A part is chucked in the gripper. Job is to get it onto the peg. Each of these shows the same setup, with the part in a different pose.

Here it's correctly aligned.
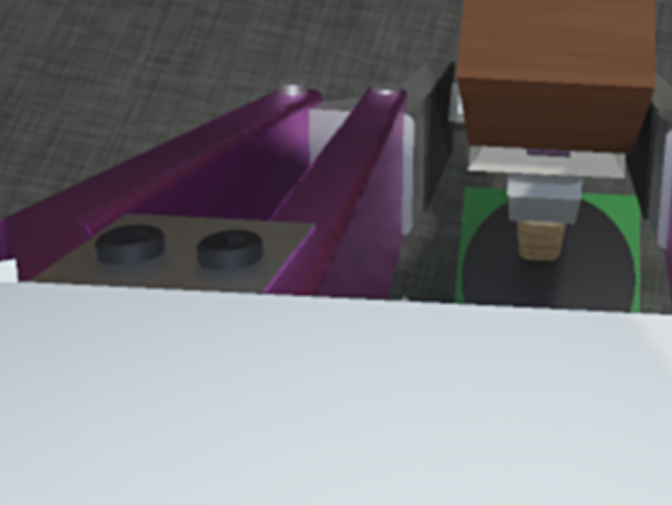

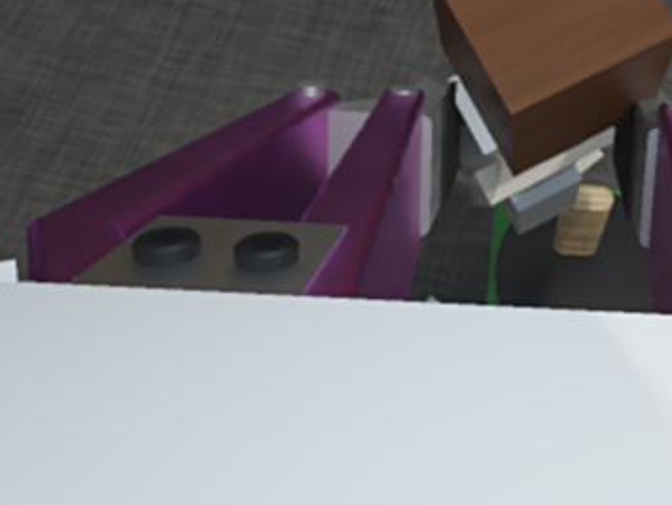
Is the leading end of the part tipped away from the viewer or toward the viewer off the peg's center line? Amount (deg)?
3° away
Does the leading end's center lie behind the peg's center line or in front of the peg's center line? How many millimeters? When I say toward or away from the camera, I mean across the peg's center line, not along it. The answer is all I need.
5.6 mm in front
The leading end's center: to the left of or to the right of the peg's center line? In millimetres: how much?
13.9 mm left
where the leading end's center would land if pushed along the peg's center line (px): [538, 203]

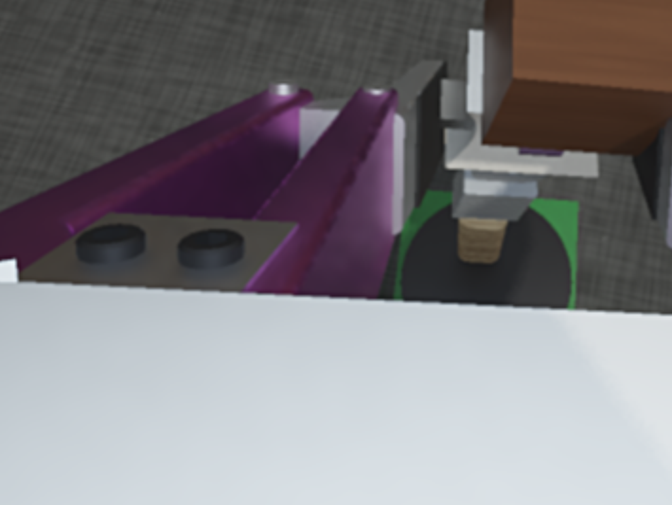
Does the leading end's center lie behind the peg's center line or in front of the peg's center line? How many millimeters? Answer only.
0.0 mm
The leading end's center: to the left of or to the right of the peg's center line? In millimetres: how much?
0.0 mm
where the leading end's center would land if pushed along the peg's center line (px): [483, 215]

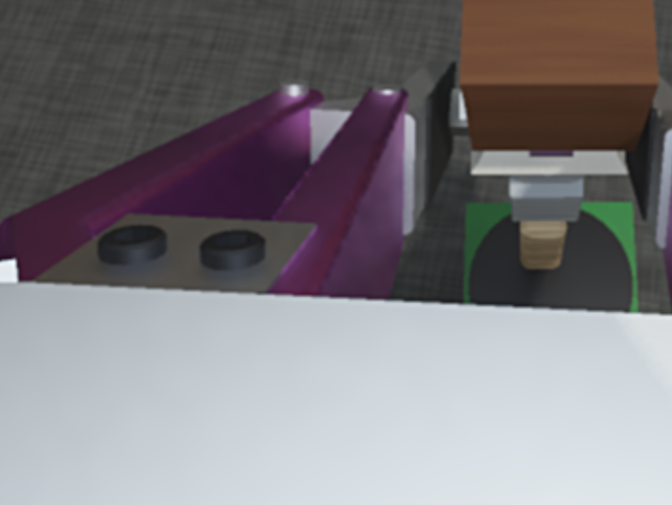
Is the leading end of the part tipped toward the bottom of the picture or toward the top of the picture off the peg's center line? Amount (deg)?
0°
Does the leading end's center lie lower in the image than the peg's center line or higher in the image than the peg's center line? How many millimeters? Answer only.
0.1 mm higher
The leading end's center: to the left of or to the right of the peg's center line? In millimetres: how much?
0.2 mm left
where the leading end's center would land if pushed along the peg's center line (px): [542, 224]

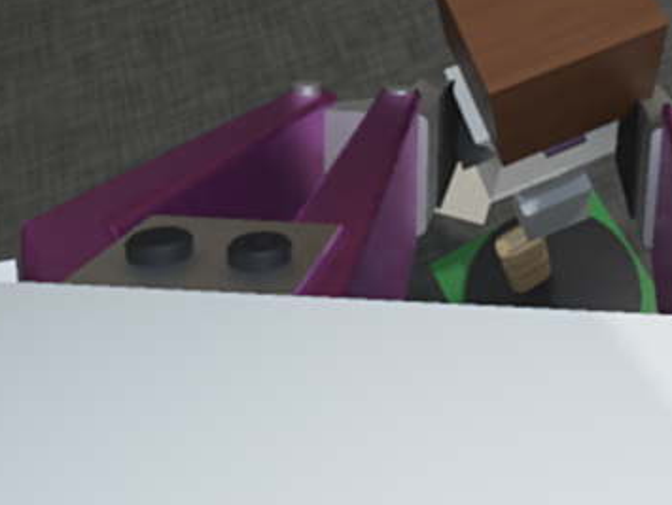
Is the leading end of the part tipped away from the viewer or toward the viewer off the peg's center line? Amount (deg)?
1° toward
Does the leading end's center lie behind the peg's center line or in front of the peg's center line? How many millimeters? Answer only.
3.0 mm behind
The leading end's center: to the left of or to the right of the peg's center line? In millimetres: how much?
10.8 mm right
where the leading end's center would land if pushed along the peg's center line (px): [552, 220]
